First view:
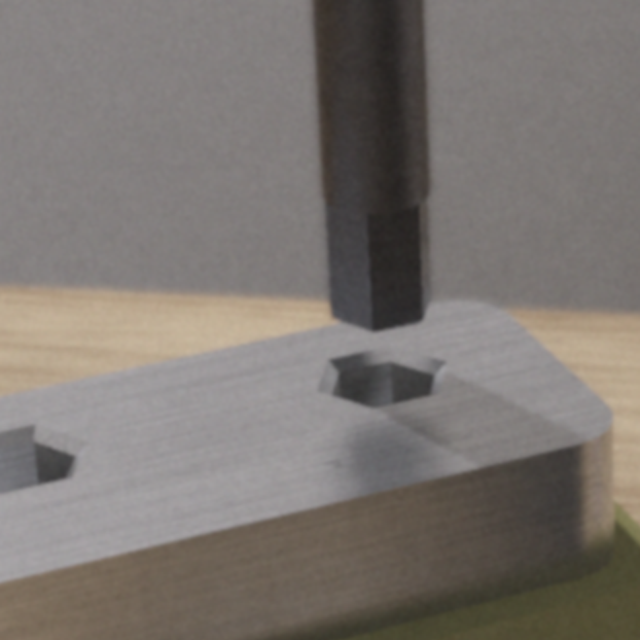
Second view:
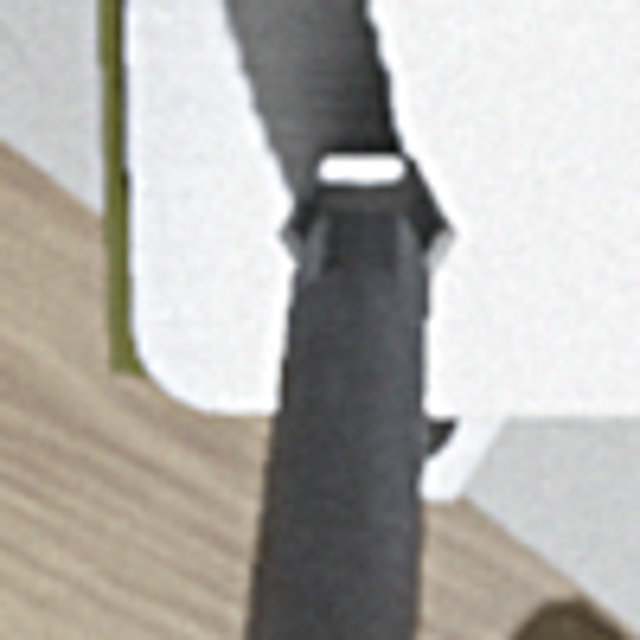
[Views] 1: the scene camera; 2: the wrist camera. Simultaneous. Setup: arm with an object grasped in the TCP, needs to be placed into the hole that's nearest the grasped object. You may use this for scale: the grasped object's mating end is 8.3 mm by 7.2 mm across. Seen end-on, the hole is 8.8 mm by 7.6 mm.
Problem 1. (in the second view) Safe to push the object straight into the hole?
No. Twist the object 2.0 degrees anticlockwise, as seen from its back end. Then push it straight in.
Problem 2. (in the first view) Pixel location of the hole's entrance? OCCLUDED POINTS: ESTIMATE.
[382, 376]
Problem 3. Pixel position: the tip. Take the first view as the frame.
[381, 312]
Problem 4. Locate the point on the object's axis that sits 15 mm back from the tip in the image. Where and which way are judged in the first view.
[373, 130]
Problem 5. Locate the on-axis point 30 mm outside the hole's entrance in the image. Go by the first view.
[365, 8]
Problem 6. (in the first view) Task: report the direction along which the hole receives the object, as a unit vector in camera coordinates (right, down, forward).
[0.05, 0.91, 0.41]
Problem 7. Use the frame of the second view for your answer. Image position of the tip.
[361, 271]
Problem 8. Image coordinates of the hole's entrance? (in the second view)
[367, 235]
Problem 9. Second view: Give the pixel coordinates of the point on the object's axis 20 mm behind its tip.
[349, 418]
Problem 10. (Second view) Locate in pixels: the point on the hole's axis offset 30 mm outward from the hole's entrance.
[350, 456]
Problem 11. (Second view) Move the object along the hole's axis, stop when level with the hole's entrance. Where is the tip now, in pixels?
[364, 235]
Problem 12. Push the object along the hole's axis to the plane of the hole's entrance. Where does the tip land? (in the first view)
[384, 375]
